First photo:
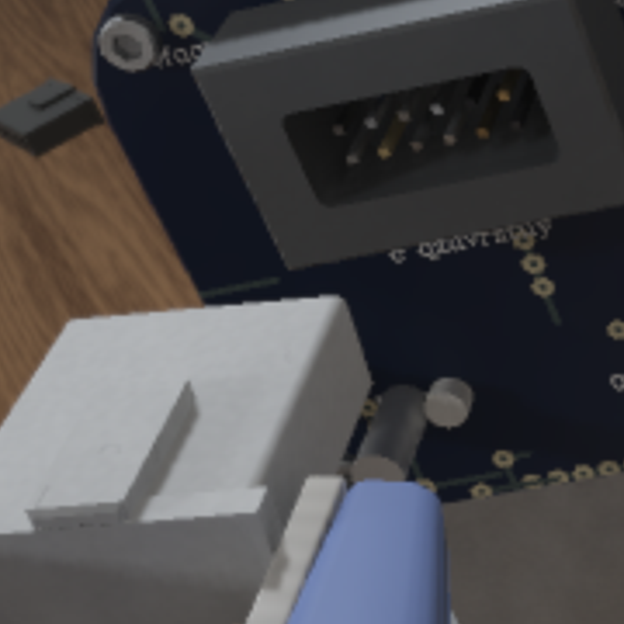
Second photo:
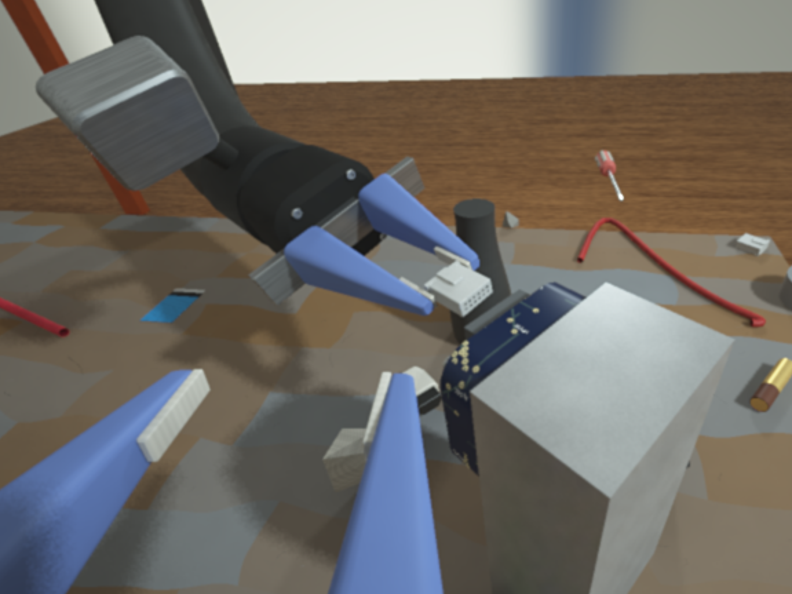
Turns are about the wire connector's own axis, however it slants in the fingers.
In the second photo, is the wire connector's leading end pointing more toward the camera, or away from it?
Toward

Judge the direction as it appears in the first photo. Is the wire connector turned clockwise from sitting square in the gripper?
No

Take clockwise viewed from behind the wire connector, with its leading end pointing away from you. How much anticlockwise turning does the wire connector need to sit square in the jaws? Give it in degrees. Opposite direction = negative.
-7.5
